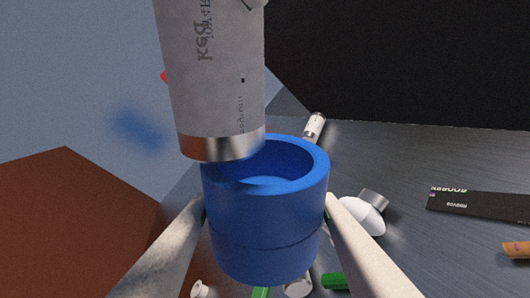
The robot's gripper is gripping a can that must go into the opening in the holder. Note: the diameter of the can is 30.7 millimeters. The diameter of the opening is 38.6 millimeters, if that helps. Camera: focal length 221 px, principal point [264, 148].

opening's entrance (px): [265, 155]
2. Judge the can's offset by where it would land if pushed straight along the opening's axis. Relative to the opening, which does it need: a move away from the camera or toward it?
away
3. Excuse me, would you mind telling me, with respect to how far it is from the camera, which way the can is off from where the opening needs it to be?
Too near the camera
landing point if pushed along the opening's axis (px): [225, 160]
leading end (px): [224, 147]
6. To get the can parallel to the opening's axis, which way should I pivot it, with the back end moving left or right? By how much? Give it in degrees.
1° right
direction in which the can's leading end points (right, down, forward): [0.01, 0.91, 0.40]
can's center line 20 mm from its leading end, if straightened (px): [219, 93]
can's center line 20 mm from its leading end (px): [219, 93]
